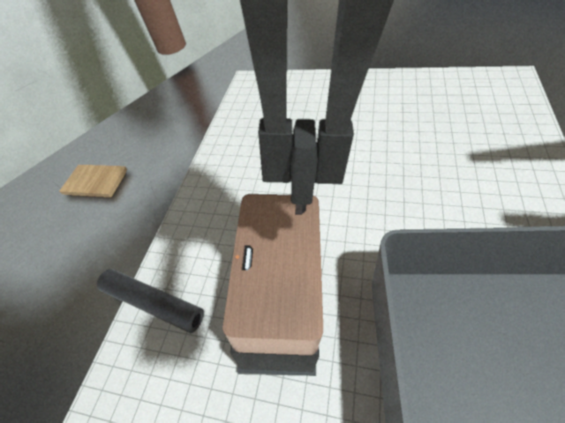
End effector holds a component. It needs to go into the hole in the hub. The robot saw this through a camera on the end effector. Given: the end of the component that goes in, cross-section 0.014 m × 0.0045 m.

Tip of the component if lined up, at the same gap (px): [237, 209]
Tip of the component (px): [300, 201]
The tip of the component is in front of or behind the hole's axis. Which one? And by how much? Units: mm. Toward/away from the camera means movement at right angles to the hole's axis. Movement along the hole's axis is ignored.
Behind, 1.9 mm
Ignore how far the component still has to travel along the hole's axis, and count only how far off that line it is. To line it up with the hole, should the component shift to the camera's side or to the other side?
the camera's side
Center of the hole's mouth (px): [247, 257]
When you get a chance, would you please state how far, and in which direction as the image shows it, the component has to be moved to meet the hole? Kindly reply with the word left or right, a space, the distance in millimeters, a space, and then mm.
left 26.1 mm
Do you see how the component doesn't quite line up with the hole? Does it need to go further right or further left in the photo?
It needs to go further left.
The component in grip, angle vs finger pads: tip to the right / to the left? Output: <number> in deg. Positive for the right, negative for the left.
0
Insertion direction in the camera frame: [0.01, 0.58, 0.81]
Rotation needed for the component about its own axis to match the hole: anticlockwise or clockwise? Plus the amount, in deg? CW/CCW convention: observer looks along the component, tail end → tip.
0°
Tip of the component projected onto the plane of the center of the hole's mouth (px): [297, 250]
